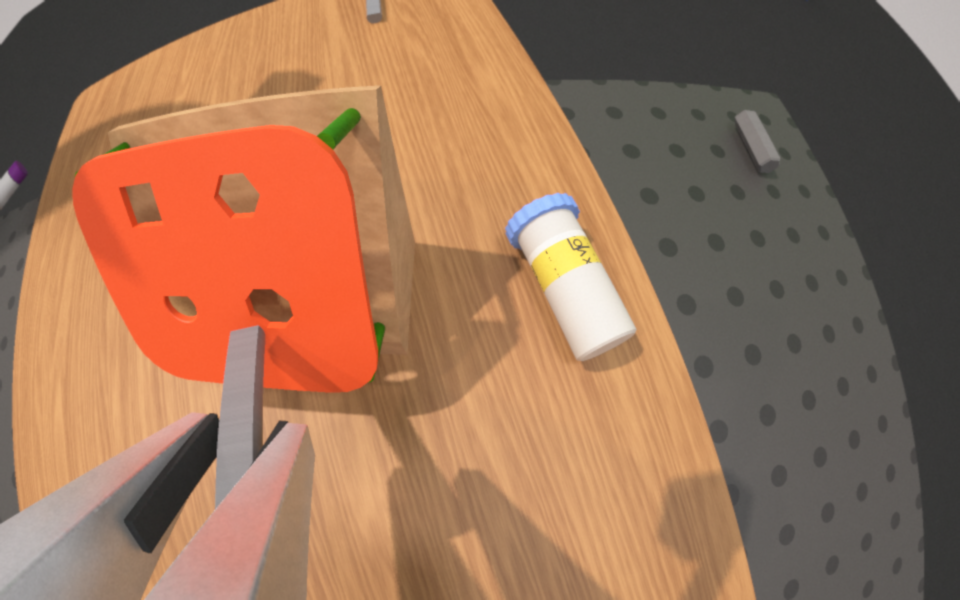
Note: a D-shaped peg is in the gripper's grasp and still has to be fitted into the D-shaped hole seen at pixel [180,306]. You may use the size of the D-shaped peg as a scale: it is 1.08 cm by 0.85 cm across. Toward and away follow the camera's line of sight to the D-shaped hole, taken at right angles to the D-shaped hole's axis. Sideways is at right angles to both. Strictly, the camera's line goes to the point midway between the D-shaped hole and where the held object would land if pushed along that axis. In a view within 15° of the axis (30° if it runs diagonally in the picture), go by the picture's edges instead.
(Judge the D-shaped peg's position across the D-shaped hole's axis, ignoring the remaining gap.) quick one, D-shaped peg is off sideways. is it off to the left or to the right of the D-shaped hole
to the right
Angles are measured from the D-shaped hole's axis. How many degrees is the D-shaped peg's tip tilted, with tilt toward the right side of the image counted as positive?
-13°
